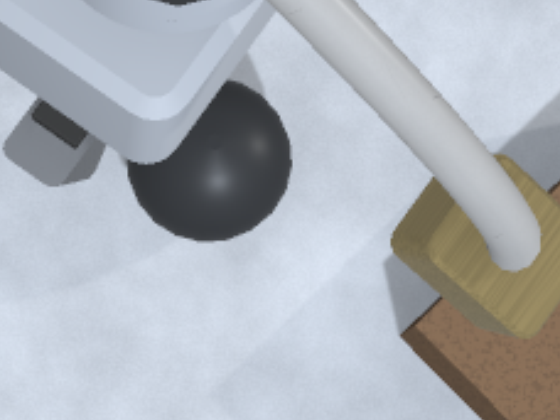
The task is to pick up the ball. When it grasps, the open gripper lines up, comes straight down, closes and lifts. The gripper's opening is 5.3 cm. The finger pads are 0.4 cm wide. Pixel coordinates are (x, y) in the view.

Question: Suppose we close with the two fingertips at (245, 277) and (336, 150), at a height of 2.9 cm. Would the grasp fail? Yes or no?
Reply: Yes
